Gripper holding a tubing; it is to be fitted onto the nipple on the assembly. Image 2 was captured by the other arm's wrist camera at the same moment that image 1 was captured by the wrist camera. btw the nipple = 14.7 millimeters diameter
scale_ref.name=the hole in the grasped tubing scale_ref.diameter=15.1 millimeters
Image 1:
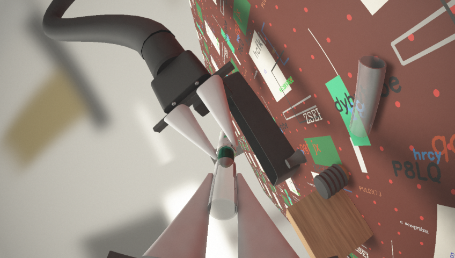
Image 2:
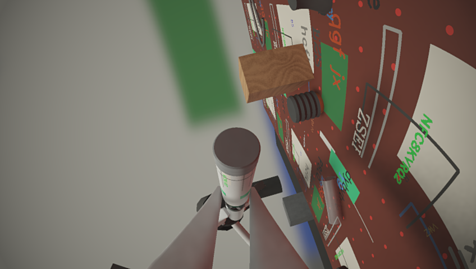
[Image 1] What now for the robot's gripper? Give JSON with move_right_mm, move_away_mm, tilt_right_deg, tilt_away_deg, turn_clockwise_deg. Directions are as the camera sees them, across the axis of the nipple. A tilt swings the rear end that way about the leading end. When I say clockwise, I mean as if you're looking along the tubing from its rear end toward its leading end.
{"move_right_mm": 0.0, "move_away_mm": -0.1, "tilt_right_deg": 0, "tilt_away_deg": 0, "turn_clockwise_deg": 0}
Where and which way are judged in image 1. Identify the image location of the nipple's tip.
[225, 161]
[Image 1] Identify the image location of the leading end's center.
[225, 166]
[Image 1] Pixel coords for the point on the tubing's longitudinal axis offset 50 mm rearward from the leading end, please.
[223, 204]
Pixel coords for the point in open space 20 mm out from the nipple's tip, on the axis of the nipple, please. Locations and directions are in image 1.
[225, 173]
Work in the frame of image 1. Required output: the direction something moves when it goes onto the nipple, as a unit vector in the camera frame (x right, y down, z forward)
[0.02, -0.27, 0.96]
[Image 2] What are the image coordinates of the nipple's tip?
[235, 199]
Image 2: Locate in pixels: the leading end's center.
[235, 201]
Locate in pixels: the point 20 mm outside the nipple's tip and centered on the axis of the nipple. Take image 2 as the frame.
[235, 204]
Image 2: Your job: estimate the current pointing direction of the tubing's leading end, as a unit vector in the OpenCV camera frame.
[0.02, -0.55, -0.84]
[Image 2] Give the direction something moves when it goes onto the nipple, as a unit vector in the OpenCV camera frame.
[0.02, -0.55, -0.84]
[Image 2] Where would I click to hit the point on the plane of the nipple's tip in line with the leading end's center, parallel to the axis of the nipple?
[235, 199]
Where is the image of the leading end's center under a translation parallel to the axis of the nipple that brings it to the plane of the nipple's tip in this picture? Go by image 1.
[225, 161]
